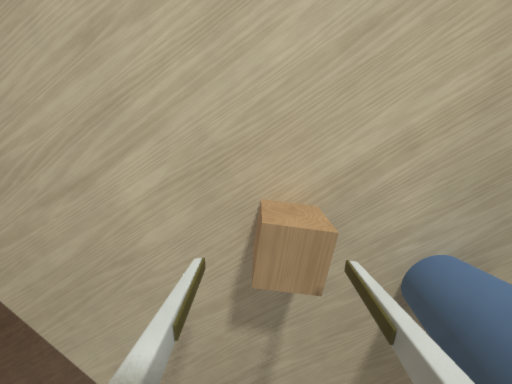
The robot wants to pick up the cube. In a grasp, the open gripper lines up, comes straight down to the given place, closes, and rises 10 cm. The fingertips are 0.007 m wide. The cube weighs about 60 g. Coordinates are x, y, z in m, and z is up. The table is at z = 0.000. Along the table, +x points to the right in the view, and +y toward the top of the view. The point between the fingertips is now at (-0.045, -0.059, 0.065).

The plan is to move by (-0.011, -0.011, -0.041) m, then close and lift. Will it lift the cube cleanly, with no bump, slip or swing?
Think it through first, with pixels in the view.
Open fingertips: (205, 242) and (306, 244)
Their height above the table: 0.024 m
Way in: a finger hits the cube at (315, 266).
Answer: No

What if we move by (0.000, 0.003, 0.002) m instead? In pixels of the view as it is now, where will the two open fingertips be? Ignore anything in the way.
(204, 260) and (347, 262)

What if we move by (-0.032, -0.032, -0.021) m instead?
(167, 285) and (278, 287)

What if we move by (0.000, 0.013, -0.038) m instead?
(217, 213) and (325, 215)

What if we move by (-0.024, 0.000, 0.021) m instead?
(139, 290) and (308, 293)

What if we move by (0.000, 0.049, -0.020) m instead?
(207, 166) and (340, 168)

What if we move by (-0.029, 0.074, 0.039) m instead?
(40, 103) and (324, 107)

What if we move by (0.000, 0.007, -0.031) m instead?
(216, 226) and (327, 228)
